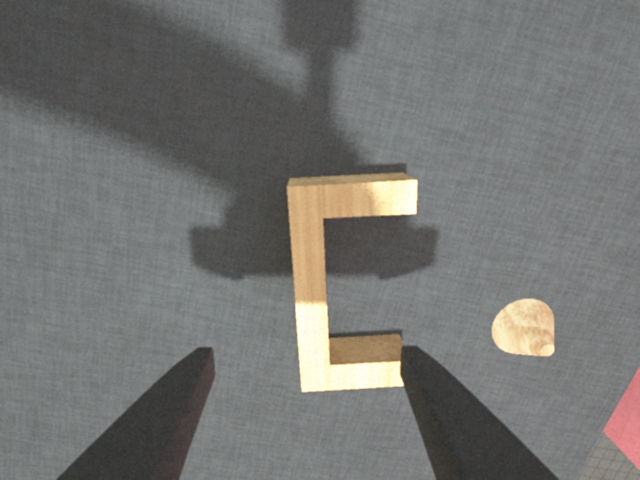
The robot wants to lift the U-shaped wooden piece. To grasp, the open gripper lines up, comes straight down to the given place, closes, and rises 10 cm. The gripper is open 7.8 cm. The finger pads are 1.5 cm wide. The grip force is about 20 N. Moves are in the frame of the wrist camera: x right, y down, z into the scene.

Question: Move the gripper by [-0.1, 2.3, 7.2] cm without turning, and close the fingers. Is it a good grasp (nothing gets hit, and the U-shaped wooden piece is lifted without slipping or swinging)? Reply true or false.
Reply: false
